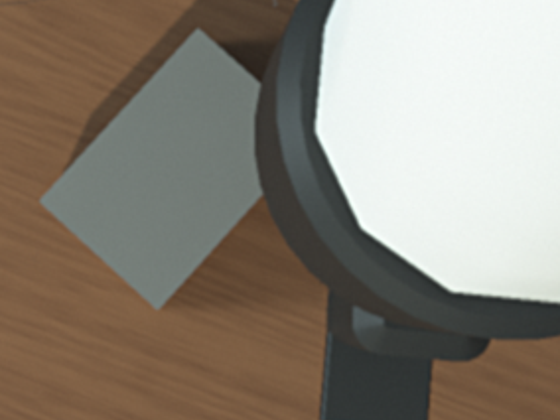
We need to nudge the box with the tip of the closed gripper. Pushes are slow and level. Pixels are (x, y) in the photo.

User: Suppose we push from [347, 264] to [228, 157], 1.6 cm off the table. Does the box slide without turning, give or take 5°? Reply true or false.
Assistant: false
